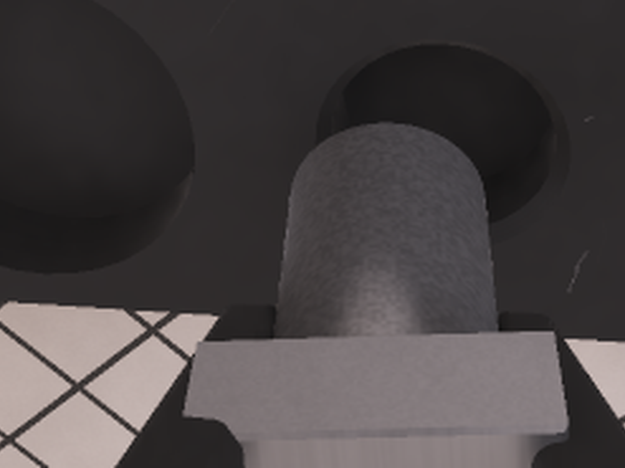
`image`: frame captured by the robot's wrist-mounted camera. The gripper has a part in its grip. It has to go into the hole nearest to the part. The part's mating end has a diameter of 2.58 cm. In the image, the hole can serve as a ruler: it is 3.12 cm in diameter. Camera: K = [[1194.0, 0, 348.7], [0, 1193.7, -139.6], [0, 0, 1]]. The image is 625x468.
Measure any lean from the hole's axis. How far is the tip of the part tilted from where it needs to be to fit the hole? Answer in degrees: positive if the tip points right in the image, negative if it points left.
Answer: -6°

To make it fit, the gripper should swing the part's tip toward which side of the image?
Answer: Right

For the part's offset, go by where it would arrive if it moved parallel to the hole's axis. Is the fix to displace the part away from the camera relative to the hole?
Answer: No

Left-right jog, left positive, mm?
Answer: -6.4 mm
